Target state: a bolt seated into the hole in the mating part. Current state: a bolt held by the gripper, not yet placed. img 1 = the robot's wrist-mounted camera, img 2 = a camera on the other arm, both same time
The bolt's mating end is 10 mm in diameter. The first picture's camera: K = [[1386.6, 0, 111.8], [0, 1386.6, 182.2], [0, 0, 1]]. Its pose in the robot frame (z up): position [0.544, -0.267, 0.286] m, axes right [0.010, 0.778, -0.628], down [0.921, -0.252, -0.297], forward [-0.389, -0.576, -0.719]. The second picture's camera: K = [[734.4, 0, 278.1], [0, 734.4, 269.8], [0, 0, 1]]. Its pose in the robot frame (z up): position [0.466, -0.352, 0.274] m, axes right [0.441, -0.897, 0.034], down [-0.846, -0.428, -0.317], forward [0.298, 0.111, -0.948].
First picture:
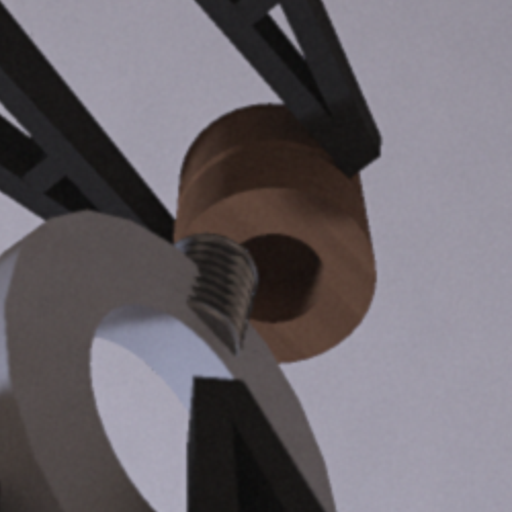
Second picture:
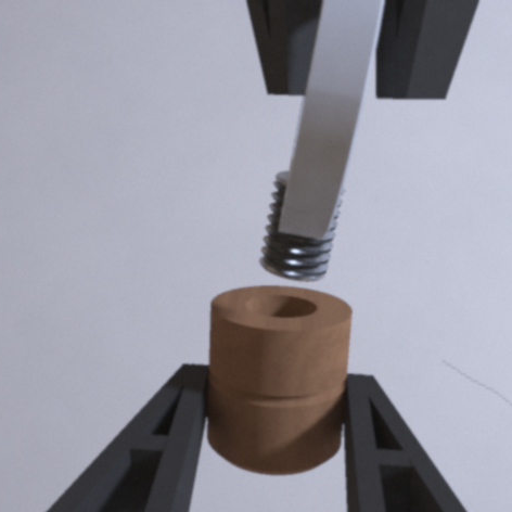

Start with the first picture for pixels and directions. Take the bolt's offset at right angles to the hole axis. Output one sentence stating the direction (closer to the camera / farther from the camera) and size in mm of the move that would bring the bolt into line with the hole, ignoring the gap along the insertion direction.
Move it 5.7 mm farther from the camera.
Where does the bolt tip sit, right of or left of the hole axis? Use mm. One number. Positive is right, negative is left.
-6.5
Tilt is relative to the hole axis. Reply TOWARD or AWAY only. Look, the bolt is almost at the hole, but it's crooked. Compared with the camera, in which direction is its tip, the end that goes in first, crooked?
TOWARD
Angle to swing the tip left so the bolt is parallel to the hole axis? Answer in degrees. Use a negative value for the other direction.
8.2
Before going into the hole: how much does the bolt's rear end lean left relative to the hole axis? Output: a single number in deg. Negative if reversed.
8.2
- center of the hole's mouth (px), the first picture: (273, 279)
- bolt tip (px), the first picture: (210, 272)
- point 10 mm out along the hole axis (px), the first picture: (275, 329)
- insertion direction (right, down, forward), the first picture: [0.08, -0.45, 0.89]
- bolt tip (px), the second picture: (292, 269)
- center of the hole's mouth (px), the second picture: (281, 305)
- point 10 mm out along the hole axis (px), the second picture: (285, 243)
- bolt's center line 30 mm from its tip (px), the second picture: (336, 50)
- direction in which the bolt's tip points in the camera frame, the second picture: [-0.18, 0.93, 0.33]
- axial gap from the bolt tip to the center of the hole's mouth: 8.3 mm
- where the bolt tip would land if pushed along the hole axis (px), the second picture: (289, 324)
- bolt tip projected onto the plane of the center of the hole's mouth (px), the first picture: (211, 233)
